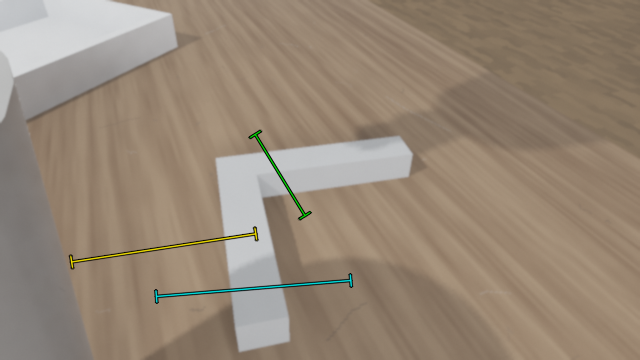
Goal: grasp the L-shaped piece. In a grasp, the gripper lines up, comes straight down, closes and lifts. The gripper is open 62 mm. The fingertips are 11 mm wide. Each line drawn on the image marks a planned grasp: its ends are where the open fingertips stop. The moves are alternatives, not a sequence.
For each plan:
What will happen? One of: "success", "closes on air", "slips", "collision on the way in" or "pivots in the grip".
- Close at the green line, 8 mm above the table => success
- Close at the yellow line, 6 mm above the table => collision on the way in
